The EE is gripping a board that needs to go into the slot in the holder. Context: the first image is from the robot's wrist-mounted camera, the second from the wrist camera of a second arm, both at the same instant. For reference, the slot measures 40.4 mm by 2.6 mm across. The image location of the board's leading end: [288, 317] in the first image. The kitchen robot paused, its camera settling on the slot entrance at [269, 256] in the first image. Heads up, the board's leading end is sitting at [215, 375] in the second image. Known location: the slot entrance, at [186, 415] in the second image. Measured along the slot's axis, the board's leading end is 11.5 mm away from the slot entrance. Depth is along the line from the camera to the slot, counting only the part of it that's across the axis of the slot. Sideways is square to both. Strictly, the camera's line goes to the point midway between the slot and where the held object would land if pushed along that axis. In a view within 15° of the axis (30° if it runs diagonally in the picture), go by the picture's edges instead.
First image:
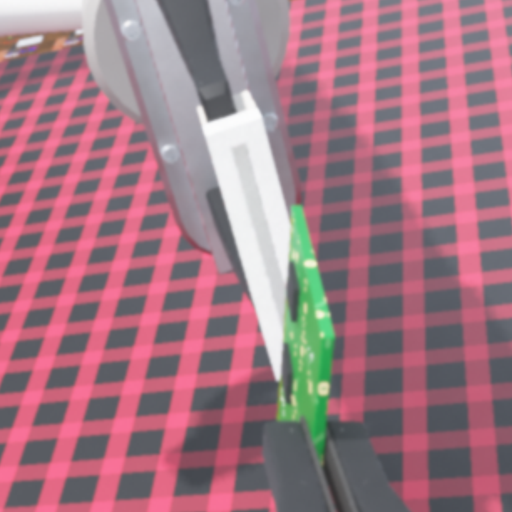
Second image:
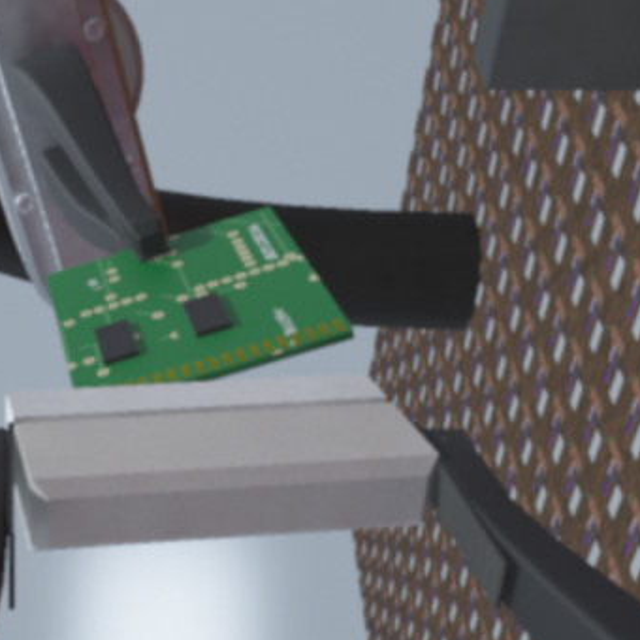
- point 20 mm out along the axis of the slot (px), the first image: [284, 297]
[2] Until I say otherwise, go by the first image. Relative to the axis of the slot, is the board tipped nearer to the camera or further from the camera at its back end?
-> further
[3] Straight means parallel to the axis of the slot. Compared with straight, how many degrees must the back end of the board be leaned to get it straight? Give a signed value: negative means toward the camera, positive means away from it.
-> -2.6°
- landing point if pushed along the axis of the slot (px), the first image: [279, 292]
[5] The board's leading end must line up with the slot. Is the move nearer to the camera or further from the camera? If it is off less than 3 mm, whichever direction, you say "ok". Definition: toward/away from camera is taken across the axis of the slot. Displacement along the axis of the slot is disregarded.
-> nearer
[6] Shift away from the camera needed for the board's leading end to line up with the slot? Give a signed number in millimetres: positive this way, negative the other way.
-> -7.1
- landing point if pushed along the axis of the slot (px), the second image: [239, 412]
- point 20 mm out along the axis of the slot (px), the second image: [151, 353]
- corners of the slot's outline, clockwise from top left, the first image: [231, 148], [246, 143], [304, 355], [290, 359]
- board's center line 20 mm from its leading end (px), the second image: [187, 312]
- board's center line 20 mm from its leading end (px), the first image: [298, 374]
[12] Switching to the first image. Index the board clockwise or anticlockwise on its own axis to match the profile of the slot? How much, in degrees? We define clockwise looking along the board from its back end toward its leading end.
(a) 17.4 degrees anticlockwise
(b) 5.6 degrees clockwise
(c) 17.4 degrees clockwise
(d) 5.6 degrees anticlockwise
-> a
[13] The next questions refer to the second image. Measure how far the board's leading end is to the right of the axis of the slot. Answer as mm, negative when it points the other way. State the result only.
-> 6.1
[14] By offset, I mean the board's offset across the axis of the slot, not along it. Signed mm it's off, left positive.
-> -6.1 mm
